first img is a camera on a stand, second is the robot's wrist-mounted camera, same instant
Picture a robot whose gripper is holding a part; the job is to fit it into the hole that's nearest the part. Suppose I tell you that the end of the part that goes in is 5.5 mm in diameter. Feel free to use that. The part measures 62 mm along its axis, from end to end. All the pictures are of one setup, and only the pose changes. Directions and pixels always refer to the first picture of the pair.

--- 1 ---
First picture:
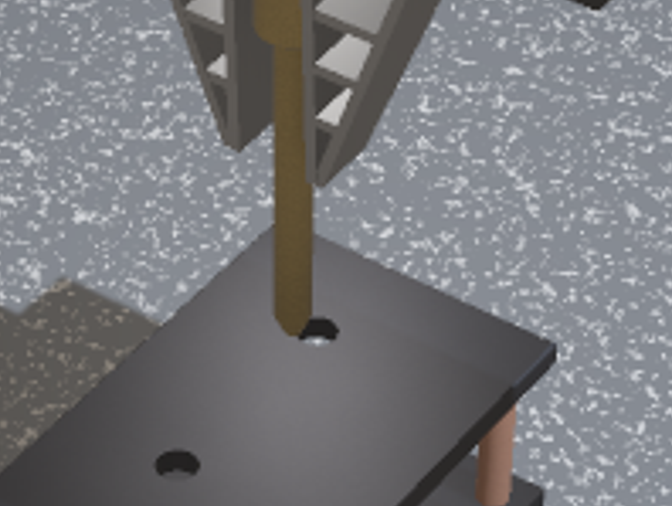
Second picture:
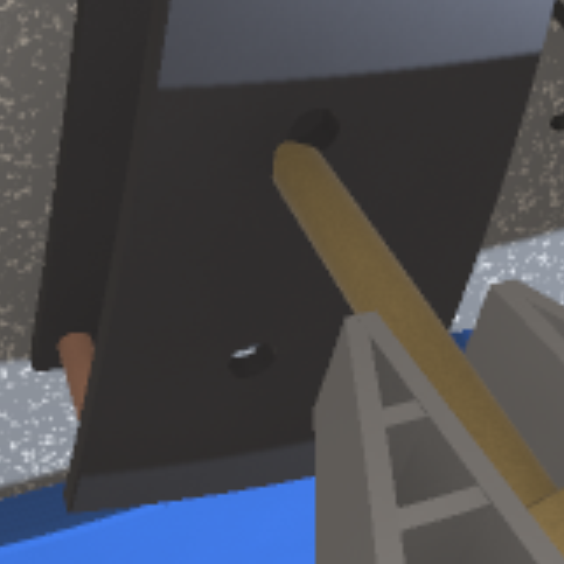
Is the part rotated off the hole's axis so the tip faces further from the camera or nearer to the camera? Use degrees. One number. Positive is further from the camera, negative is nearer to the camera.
0
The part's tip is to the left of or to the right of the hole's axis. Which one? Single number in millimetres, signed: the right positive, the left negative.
-3
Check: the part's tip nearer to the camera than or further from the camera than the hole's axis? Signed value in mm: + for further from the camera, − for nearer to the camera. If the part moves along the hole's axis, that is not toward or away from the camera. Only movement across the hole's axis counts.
0
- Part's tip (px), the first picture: (292, 329)
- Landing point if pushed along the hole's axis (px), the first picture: (292, 330)

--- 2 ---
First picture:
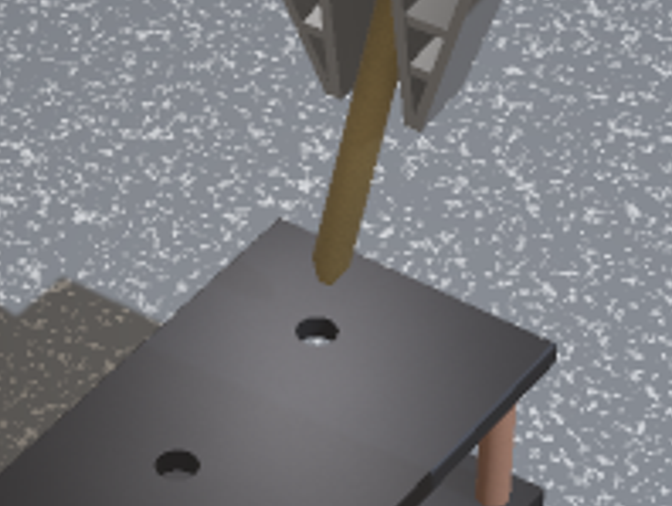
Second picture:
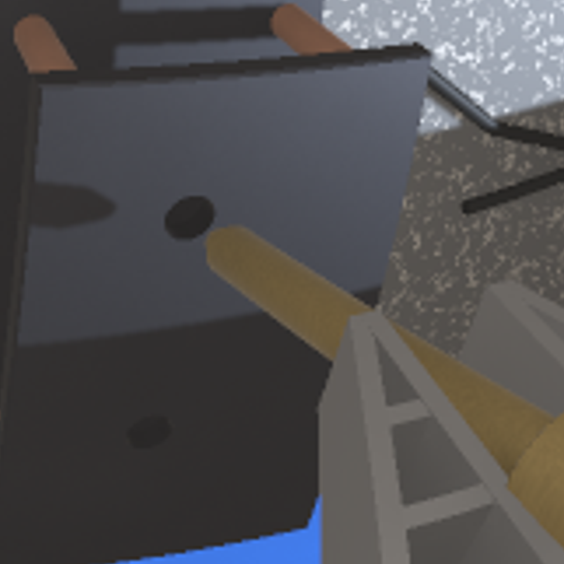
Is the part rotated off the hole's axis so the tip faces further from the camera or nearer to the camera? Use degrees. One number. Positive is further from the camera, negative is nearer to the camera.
-7
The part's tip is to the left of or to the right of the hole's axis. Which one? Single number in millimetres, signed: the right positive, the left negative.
1
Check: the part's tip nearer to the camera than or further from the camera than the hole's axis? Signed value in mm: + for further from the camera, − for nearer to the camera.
2
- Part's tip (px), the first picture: (326, 279)
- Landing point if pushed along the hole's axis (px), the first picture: (325, 323)

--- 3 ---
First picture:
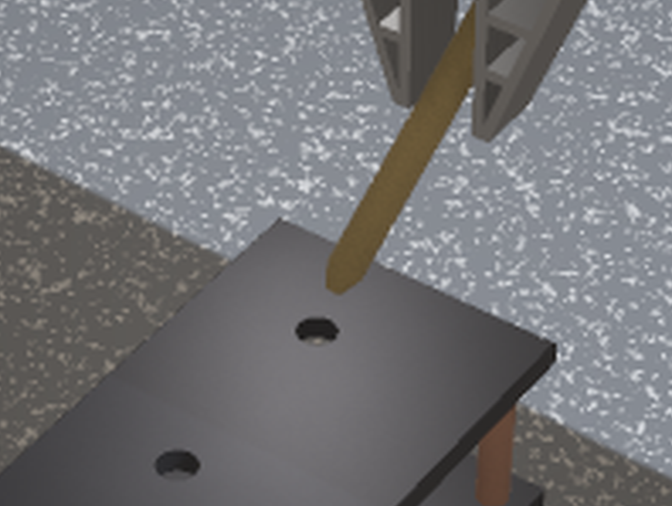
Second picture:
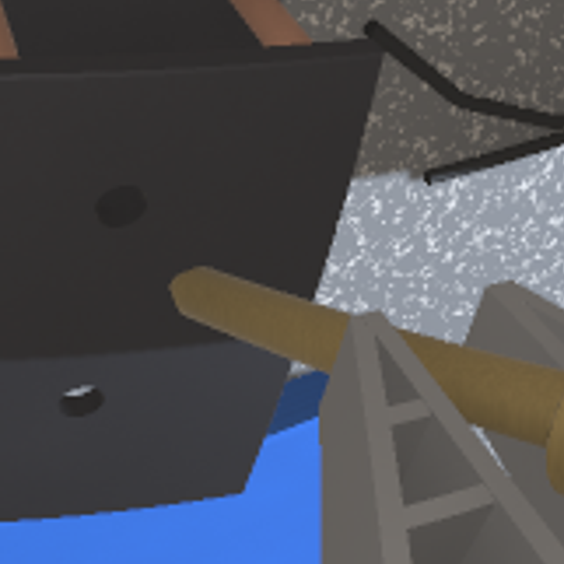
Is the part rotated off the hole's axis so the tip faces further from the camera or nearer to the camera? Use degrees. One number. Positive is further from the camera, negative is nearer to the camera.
-16
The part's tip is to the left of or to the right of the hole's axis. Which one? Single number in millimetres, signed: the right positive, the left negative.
2
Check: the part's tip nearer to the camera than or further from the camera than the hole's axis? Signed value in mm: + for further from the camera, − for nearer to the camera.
-4
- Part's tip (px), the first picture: (333, 289)
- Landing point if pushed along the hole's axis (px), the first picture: (331, 351)

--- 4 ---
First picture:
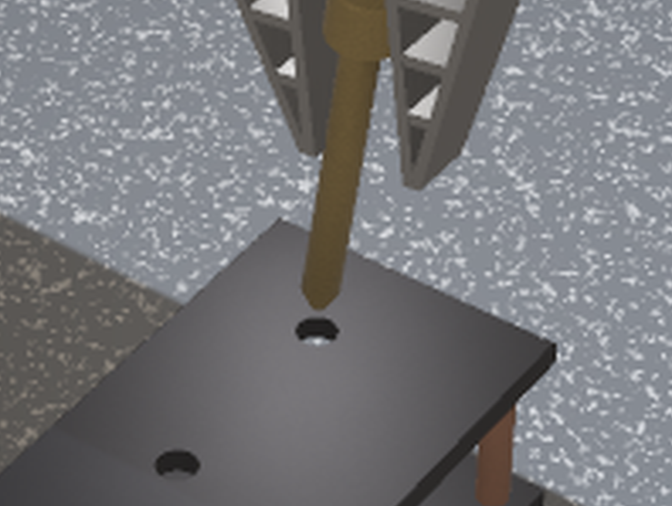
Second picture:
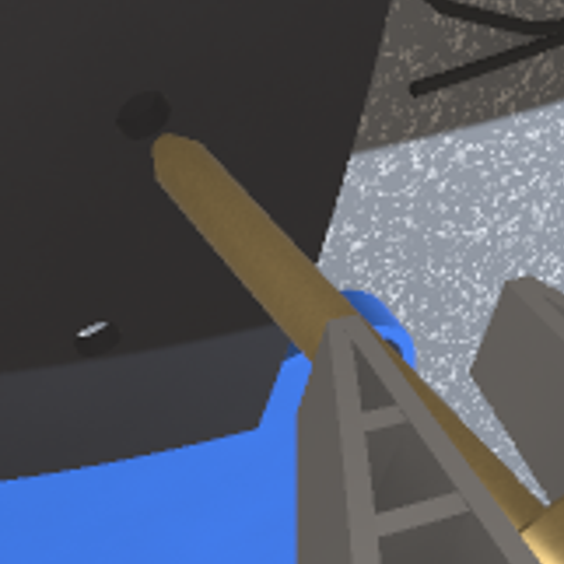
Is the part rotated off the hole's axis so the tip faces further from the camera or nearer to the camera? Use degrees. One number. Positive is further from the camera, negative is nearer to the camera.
7
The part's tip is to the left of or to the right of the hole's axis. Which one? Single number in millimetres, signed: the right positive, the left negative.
0
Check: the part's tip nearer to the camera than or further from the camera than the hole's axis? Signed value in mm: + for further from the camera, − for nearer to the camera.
0
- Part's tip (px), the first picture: (318, 303)
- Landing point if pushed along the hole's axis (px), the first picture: (317, 331)

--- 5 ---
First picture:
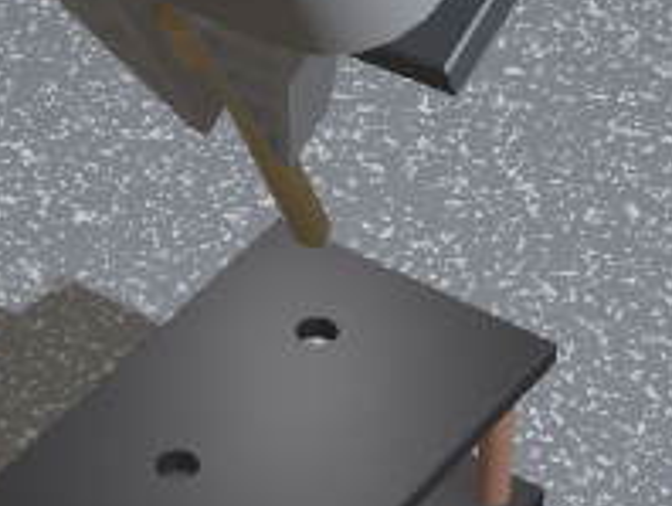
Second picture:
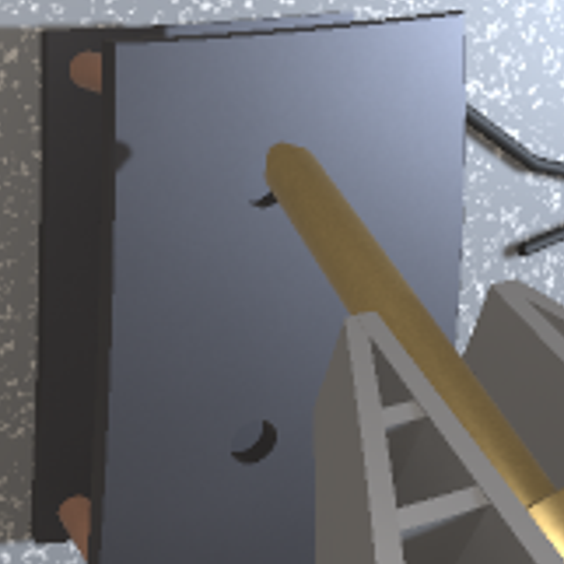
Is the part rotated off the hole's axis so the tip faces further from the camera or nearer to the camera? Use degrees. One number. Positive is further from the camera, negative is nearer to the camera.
20
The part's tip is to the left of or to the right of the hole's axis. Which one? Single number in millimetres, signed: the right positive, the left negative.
0
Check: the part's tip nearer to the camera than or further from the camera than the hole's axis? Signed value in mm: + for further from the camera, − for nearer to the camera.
7
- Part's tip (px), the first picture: (317, 240)
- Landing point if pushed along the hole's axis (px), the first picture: (315, 299)

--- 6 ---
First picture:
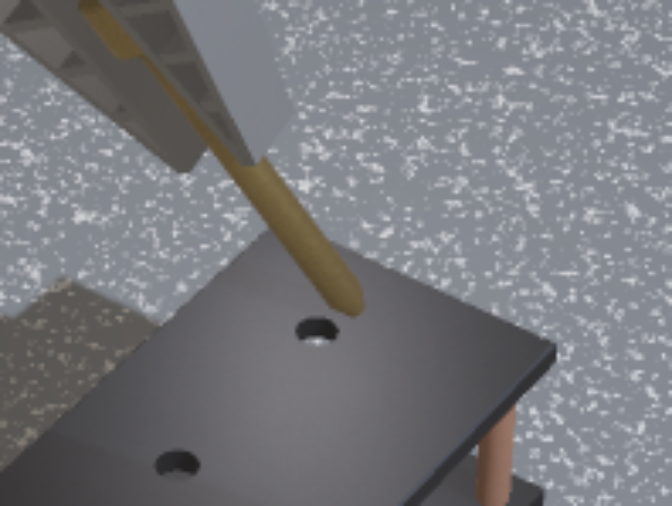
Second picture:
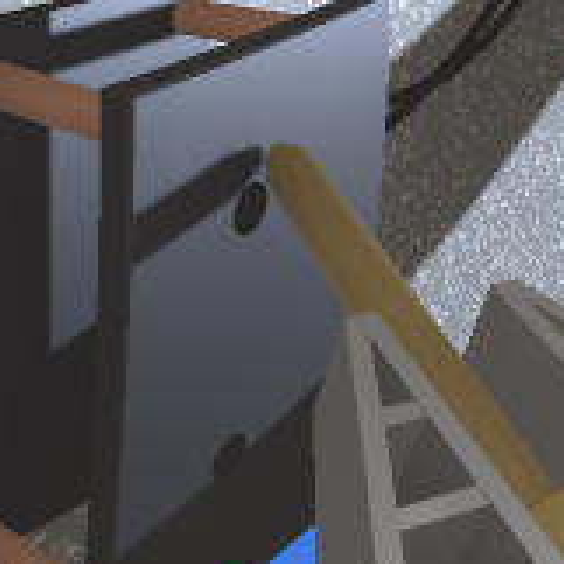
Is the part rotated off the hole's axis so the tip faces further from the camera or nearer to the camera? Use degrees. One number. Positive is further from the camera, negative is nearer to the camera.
-7
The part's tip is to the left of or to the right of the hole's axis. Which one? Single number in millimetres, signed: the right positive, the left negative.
5
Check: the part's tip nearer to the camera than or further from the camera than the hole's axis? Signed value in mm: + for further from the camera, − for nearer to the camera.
3
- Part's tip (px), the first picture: (357, 311)
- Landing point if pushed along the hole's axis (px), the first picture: (356, 317)
